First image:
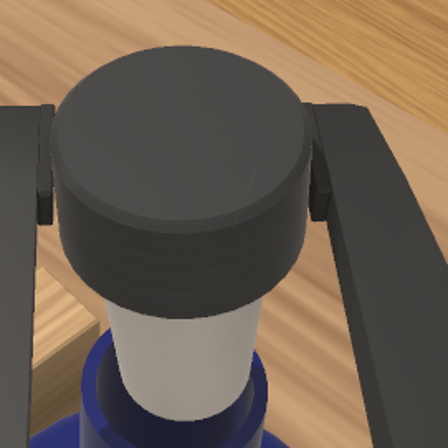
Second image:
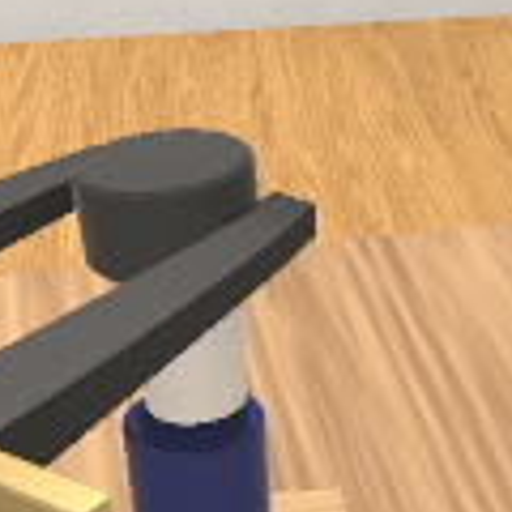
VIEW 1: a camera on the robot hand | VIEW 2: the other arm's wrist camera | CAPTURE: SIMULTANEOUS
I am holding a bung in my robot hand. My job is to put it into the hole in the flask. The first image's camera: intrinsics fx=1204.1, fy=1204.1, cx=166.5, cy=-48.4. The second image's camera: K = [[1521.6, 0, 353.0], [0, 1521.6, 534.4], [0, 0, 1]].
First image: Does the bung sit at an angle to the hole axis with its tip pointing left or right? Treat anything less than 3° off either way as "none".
Right
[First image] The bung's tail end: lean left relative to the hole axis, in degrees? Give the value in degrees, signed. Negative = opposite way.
4
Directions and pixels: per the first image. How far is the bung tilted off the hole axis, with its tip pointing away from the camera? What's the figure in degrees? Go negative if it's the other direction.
1
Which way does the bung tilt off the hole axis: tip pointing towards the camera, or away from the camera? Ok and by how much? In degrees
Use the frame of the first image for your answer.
Away, 1°
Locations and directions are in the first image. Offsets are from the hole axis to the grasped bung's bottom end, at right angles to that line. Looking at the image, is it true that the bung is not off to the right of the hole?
No
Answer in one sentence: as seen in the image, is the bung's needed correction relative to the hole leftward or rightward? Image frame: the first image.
Its needed correction is leftward.
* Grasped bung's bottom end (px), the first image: [185, 362]
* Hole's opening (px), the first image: [174, 383]
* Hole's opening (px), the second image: [193, 419]
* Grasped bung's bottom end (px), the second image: [197, 399]
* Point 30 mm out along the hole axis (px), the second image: [180, 275]
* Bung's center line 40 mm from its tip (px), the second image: [166, 195]
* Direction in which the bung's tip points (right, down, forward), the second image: [0.07, 0.83, 0.56]
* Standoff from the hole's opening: 4.9 mm
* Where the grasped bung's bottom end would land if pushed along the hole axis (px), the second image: [199, 421]
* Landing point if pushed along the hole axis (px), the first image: [183, 382]
